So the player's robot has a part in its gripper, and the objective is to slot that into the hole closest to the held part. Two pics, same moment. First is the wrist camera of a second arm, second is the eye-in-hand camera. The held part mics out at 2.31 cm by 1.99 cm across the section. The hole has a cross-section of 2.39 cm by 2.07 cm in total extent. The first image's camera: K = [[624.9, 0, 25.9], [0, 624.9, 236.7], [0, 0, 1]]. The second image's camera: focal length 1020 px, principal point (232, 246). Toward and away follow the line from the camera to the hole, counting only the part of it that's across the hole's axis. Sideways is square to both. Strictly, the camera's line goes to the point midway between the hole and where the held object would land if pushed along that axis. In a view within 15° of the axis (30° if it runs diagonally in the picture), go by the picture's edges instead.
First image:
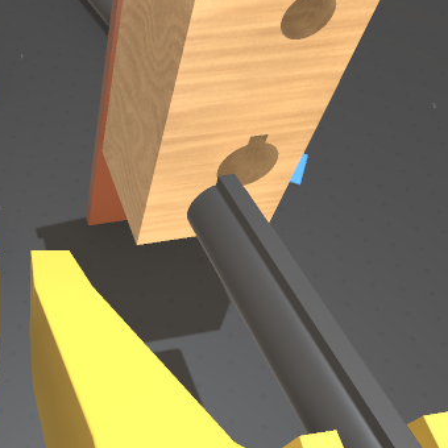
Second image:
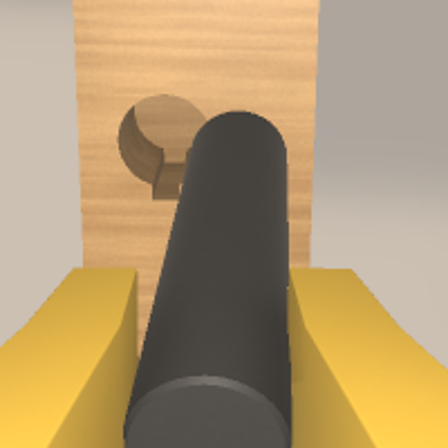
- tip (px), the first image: (216, 205)
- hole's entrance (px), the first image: (247, 165)
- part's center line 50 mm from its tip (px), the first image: (296, 334)
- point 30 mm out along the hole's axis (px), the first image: (286, 236)
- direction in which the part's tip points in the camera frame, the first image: [-0.21, -0.71, 0.67]
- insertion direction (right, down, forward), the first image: [-0.18, -0.78, 0.60]
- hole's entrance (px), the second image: (165, 141)
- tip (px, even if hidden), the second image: (238, 156)
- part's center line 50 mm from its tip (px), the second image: (227, 259)
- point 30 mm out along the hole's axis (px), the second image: (153, 175)
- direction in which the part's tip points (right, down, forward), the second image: [0.04, -0.41, 0.91]
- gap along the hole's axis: 14.2 mm
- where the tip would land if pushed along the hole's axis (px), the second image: (239, 141)
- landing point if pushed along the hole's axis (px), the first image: (200, 172)
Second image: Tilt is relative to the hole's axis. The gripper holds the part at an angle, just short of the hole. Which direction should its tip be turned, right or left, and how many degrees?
Left, 2 degrees
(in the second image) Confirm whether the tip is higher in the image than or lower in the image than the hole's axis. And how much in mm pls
higher, 0.1 mm
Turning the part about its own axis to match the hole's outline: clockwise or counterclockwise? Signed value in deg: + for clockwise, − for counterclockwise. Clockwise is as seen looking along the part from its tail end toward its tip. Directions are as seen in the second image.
0
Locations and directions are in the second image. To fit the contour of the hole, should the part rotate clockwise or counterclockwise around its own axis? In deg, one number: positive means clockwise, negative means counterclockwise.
0
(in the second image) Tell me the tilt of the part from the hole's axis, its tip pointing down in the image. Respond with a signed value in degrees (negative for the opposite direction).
-6
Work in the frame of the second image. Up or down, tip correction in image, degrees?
Down 6°
